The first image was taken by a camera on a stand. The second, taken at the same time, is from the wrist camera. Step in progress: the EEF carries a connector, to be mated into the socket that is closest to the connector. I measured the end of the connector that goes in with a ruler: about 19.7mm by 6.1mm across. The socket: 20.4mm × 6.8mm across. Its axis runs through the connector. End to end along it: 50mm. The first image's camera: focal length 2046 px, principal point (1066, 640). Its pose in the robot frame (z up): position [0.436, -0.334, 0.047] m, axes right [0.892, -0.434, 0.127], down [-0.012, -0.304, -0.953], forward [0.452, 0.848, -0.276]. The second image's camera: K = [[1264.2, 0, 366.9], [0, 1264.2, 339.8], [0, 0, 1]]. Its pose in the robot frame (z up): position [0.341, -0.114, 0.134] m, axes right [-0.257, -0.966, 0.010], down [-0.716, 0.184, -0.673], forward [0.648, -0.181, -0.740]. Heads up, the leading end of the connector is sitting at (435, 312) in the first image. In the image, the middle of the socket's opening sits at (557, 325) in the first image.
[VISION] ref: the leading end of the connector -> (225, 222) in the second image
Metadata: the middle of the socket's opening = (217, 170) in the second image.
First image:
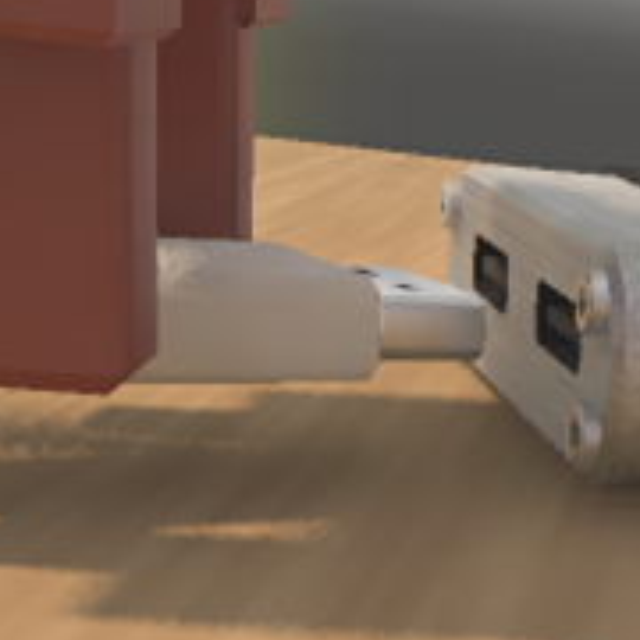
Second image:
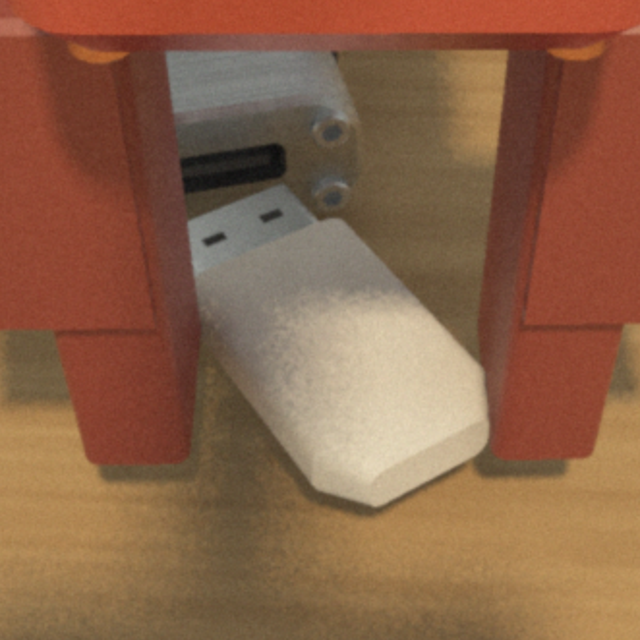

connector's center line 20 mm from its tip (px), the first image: (230, 309)
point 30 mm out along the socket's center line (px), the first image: (232, 306)
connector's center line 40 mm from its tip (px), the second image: (385, 409)
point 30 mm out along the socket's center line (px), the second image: (259, 316)
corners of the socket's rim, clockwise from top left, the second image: (144, 163), (285, 141), (287, 177), (149, 200)
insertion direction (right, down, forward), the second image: [-0.26, -0.72, 0.65]
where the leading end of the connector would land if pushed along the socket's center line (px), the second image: (211, 169)
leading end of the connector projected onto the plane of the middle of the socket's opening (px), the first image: (555, 319)
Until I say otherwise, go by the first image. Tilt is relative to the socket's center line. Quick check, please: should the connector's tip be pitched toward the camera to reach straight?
Yes
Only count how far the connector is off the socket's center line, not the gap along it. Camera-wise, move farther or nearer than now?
Nearer
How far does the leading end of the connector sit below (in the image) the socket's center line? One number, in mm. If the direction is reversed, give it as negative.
-0.6
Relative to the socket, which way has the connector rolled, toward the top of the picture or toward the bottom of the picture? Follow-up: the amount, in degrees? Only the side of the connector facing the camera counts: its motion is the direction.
0°
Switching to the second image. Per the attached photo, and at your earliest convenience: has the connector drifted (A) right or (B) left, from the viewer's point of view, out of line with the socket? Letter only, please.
B
